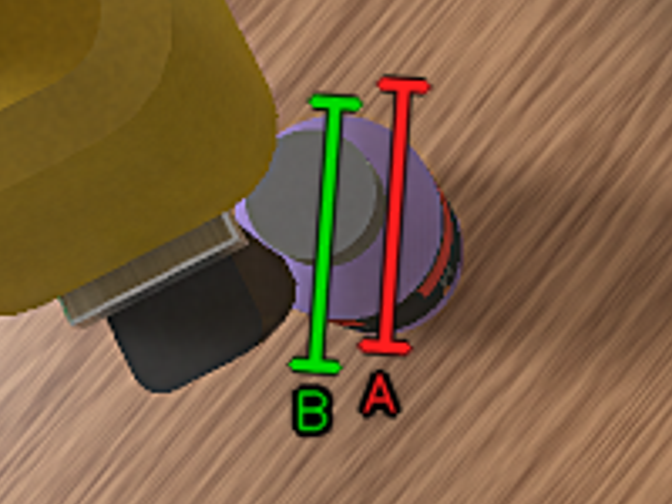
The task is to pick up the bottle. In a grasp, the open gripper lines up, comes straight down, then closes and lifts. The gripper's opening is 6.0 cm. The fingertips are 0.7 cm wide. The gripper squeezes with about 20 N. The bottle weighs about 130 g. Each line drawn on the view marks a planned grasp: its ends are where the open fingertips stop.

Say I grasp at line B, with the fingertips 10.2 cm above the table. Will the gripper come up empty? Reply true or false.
false
